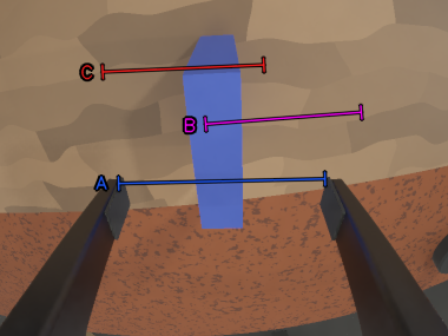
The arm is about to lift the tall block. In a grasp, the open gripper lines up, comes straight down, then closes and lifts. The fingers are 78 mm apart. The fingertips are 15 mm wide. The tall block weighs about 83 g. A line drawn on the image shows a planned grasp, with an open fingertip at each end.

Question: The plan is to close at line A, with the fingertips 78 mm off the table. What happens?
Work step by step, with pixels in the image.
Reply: Open fingertips: (118, 183) and (325, 178)
Way in: clear.
Between the pads: nothing. They close 6 mm short of it.
Answer: The fingers miss it, and close on air.
